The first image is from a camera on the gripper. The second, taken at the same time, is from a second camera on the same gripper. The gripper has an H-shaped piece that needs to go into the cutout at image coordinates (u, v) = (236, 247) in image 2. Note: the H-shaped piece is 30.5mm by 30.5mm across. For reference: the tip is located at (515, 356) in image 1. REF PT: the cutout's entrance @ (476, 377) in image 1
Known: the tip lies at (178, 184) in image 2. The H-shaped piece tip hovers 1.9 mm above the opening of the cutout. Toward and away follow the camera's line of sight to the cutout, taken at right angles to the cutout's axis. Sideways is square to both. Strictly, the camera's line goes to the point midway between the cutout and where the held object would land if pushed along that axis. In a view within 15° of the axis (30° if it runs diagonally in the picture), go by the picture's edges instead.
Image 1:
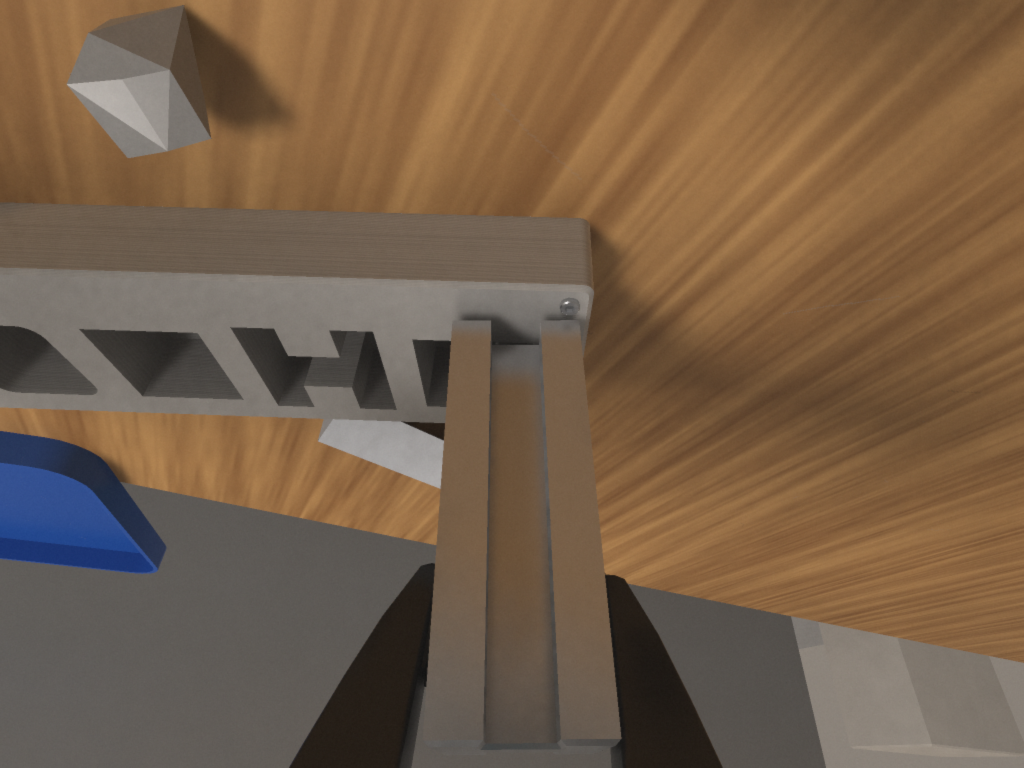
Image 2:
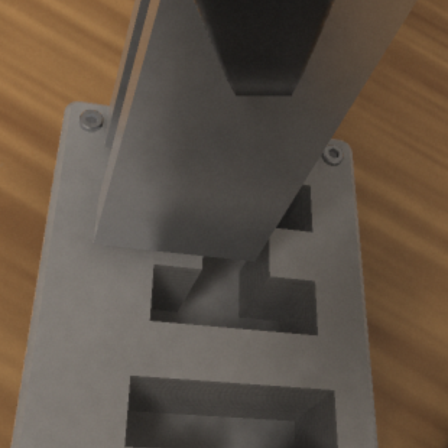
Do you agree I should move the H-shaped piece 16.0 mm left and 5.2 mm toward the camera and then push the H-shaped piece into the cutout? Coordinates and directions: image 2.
No. That move goes the wrong way. Swing the H-shaped piece's rear end 2.5° toward the camera, pivoting on its tip. Move the H-shaped piece 16.0 mm right and 5.2 mm toward the camera. Then slide it straight in.
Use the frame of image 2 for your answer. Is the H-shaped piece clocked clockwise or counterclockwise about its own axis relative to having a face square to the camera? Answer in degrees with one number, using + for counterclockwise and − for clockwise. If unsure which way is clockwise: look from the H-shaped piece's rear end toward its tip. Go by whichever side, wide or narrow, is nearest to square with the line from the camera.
16.3
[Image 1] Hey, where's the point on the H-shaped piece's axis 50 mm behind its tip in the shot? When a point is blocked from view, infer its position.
(517, 542)
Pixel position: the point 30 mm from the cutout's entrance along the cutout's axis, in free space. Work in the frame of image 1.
(467, 473)
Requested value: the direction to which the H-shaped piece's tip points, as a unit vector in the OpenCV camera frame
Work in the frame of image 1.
[-0.01, -0.82, 0.58]
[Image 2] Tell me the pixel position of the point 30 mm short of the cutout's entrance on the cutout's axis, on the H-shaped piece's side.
(282, 174)
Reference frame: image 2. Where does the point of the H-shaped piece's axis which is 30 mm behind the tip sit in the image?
(213, 95)
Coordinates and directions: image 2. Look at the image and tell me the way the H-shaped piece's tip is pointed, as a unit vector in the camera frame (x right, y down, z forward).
[-0.28, 0.60, 0.75]
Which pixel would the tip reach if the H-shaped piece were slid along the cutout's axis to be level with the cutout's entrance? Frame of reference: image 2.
(176, 189)
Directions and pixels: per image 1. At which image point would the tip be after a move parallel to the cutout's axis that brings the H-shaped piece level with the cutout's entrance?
(515, 351)
